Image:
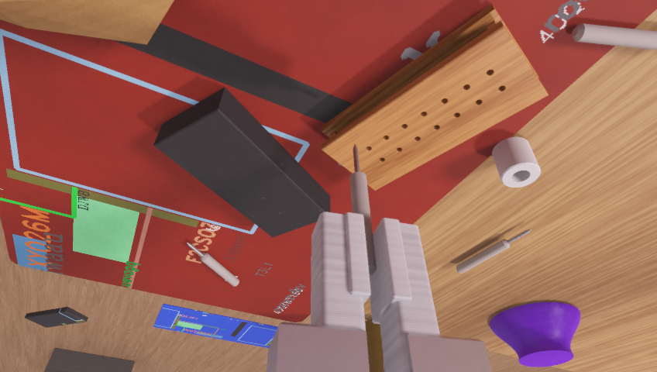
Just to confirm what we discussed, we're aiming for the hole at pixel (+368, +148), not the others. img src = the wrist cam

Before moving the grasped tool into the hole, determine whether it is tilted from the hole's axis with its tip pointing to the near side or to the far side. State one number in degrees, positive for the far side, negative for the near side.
1
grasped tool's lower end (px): [354, 143]
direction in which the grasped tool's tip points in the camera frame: [-0.02, -0.75, 0.67]
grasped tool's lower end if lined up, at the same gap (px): [369, 158]
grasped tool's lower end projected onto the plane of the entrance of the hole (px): [354, 133]
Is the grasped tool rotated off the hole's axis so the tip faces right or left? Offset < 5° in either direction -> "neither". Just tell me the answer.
neither
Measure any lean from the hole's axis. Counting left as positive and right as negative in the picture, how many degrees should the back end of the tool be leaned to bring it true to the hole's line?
2°
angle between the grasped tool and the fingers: 0°
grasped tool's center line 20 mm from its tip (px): [358, 180]
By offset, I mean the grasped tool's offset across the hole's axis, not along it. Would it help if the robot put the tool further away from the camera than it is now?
Yes
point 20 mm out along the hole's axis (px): [371, 183]
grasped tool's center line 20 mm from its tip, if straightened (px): [356, 181]
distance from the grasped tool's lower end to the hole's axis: 10.6 mm
